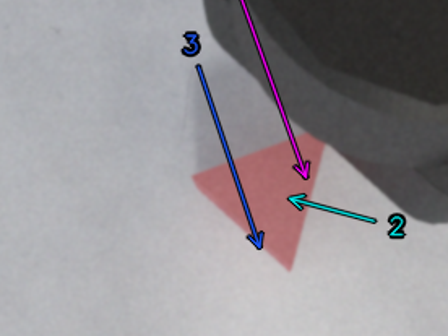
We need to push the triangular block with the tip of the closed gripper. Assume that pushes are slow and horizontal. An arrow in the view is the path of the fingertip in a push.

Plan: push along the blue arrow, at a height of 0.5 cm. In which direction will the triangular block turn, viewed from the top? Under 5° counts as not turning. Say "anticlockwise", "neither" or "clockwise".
anticlockwise
